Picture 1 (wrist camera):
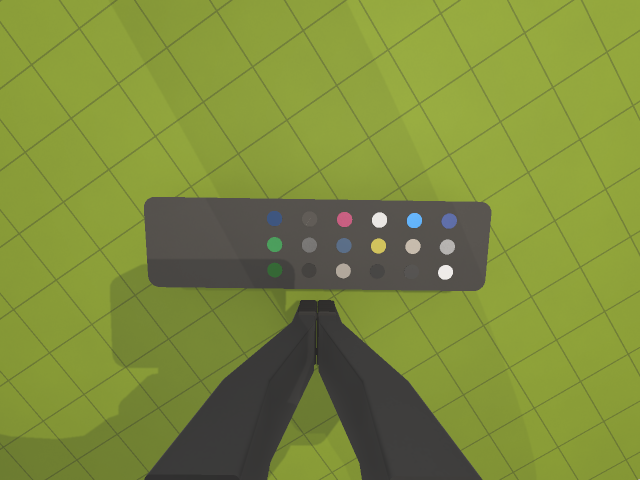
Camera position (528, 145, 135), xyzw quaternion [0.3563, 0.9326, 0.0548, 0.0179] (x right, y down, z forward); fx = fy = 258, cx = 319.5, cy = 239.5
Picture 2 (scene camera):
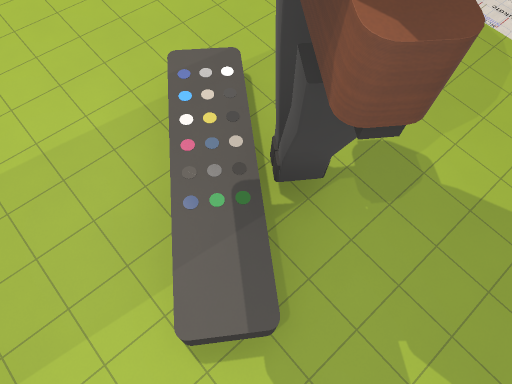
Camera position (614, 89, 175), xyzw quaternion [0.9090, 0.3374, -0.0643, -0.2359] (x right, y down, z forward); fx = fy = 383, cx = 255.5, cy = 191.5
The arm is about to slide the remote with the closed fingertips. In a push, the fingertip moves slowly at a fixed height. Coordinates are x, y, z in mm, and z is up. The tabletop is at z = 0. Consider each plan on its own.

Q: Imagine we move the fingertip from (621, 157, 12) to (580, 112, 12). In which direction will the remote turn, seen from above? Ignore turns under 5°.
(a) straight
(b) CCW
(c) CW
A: c

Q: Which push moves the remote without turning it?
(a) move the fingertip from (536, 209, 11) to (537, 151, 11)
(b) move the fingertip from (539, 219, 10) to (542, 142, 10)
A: (b)

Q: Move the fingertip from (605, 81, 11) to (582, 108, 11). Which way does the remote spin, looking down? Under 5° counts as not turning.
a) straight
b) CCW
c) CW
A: a

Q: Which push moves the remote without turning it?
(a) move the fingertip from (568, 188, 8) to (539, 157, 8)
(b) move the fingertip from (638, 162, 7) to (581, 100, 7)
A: (a)

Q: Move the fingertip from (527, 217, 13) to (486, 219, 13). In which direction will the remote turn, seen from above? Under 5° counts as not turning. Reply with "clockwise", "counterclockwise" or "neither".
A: counterclockwise

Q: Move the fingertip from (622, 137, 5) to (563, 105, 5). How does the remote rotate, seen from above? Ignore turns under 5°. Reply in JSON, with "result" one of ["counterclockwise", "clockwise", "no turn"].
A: {"result": "clockwise"}

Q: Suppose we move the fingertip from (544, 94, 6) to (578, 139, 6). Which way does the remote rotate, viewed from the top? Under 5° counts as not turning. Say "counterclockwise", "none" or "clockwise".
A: counterclockwise
